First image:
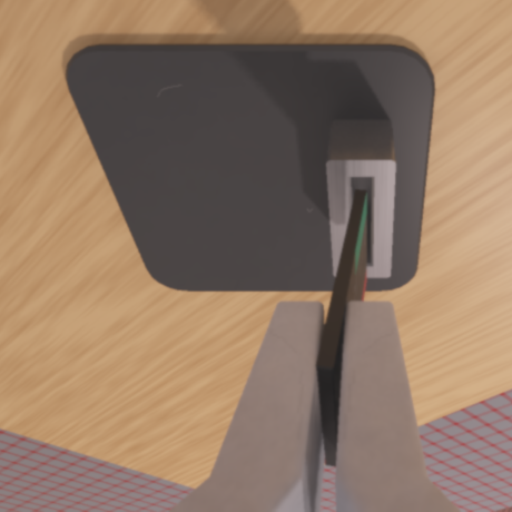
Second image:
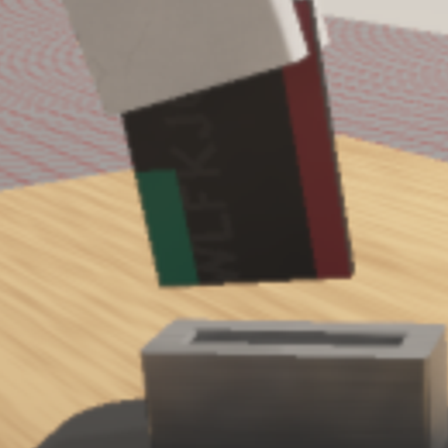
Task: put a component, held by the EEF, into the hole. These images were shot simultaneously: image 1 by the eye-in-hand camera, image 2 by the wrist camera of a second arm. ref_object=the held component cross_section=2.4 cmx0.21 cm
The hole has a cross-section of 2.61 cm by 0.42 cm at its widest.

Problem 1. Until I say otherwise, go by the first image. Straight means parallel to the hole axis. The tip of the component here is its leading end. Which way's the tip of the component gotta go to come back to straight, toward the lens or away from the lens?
Toward

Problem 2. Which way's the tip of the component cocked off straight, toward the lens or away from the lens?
Away

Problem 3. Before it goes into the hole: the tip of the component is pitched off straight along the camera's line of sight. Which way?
Away from the lens

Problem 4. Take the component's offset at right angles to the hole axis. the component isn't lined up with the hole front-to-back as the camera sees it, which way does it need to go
back, away from the camera

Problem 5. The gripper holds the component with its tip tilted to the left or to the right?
The tip is tilted to the right.

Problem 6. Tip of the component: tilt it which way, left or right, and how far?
7° to the left
